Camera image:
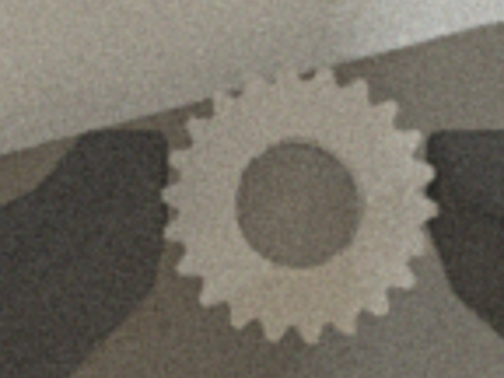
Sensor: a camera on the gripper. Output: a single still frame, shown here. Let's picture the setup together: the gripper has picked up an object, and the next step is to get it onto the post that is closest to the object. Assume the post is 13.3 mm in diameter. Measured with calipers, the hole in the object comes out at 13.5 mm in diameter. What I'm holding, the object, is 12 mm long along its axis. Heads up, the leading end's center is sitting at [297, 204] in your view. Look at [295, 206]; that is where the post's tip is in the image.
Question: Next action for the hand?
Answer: It's lined up and straight, so guide it straight on.
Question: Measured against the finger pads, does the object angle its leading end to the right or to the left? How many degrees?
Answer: 0°
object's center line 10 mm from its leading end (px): [299, 202]
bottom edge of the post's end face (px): [296, 266]
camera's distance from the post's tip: 20.0 cm
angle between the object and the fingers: 15°
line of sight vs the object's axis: 2°
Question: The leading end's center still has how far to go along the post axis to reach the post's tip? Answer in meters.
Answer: Can't tell exactly when looking along the axis: about 0.000 to 0.014 m. A look from the side would settle it.
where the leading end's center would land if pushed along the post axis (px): [296, 206]
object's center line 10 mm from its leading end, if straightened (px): [299, 202]
